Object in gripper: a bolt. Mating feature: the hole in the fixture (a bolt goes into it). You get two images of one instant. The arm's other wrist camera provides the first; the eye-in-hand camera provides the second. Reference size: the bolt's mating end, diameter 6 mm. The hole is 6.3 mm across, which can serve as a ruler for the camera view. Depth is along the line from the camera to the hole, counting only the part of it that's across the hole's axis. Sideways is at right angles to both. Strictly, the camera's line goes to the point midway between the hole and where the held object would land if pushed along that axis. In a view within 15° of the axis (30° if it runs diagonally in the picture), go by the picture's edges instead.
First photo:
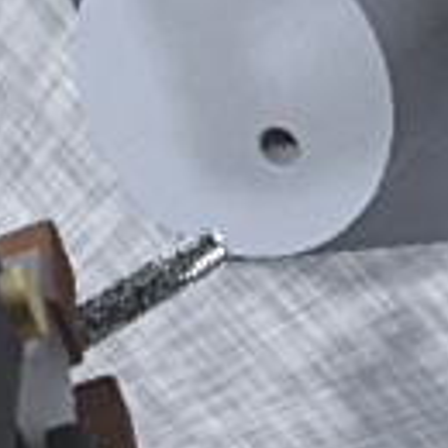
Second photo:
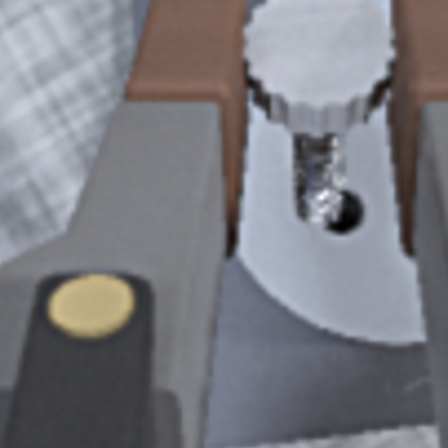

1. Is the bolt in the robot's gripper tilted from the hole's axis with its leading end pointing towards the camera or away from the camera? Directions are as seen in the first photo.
towards
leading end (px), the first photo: (214, 246)
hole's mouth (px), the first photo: (278, 149)
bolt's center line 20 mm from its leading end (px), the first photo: (93, 321)
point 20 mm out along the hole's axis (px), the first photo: (204, 219)
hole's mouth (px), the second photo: (341, 212)
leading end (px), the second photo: (316, 204)
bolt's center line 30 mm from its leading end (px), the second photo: (318, 68)
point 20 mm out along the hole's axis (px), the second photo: (342, 192)
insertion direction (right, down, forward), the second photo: [0.02, 0.24, 0.97]
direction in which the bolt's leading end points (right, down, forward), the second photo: [0.00, 0.54, 0.84]
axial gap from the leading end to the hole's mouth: 21.7 mm
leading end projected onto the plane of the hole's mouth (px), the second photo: (319, 224)
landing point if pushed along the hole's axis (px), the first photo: (293, 167)
